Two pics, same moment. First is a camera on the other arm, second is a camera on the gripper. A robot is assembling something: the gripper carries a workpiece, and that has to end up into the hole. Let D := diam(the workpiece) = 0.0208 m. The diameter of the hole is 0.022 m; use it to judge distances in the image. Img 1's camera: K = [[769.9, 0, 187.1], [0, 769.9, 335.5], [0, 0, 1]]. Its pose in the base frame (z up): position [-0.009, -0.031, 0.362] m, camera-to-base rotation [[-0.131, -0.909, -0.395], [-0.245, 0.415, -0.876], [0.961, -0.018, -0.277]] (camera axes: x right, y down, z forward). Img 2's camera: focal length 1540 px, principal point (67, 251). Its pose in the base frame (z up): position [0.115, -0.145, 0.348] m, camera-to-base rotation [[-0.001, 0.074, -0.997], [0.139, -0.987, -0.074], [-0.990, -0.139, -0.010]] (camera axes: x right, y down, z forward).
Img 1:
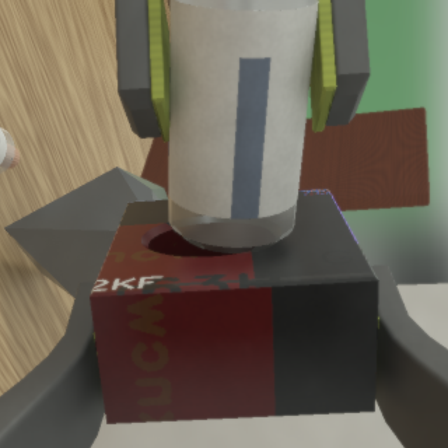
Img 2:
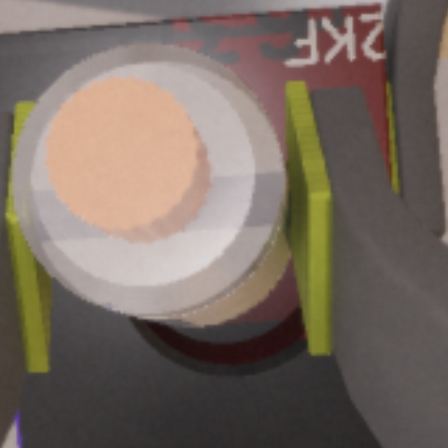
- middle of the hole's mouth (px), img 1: (211, 234)
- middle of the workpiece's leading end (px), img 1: (230, 230)
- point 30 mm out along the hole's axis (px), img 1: (199, 49)
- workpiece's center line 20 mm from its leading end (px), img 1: (237, 110)
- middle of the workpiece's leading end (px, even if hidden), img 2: (194, 227)
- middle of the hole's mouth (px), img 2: (229, 262)
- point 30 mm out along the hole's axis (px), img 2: (245, 287)
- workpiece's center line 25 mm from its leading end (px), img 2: (170, 202)
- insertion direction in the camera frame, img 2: [0.06, -0.07, 1.00]
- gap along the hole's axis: 1.6 mm
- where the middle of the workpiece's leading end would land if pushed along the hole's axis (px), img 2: (194, 227)
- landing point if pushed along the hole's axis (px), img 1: (231, 239)
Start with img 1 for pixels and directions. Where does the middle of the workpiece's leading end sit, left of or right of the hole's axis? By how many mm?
right, 3.4 mm
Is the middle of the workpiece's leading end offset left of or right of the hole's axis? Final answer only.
right
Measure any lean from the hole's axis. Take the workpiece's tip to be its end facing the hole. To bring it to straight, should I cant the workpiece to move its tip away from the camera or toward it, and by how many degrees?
Tip toward the camera, 8.5°
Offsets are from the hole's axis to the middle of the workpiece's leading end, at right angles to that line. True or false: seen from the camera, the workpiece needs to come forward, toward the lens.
False
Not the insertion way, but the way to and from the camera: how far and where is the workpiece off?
4.0 mm too close to the camera
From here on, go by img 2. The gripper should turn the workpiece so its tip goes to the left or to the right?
So the tip goes to the left.
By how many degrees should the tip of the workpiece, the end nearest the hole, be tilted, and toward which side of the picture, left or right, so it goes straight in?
6.3° to the left
